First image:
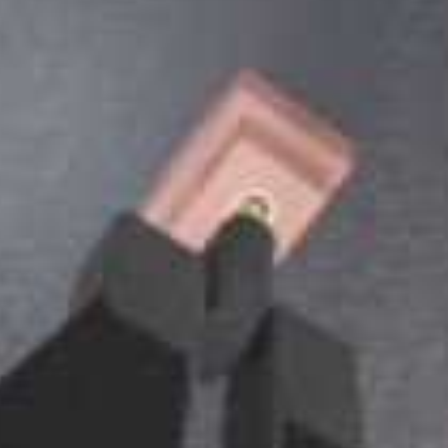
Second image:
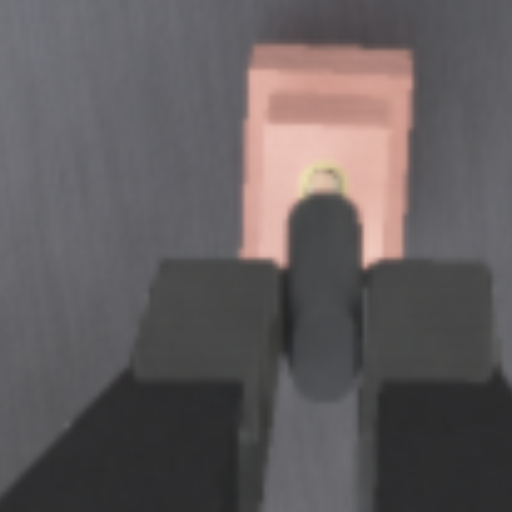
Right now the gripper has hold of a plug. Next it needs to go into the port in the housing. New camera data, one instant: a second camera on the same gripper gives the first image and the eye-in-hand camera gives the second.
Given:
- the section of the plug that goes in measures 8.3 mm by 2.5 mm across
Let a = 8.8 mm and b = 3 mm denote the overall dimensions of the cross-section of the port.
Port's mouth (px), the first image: (237, 230)
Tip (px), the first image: (235, 232)
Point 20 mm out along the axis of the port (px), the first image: (228, 319)
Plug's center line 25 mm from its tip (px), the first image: (214, 343)
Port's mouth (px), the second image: (322, 214)
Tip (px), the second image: (323, 214)
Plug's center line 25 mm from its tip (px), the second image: (324, 351)
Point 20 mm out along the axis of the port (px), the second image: (314, 319)
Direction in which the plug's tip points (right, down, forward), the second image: [-0.07, -0.23, 0.97]
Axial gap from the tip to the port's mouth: 0.4 mm
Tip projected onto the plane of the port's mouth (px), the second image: (323, 212)
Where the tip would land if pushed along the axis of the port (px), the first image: (236, 231)
